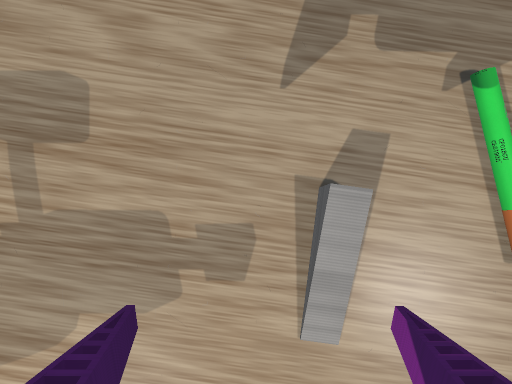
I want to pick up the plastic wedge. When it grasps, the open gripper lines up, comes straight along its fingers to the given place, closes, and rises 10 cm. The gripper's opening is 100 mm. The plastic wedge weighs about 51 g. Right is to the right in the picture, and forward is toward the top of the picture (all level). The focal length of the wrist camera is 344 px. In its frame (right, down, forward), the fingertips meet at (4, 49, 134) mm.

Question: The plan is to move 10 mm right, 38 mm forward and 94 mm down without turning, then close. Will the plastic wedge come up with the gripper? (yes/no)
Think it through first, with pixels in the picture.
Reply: Open fingertips: (198, 216) and (348, 217)
Their height above the table: 17 mm
Way in: a finger hits the plastic wedge at (357, 234).
Answer: no

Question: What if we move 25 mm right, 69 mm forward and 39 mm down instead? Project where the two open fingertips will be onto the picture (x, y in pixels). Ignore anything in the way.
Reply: (212, 156) and (405, 158)
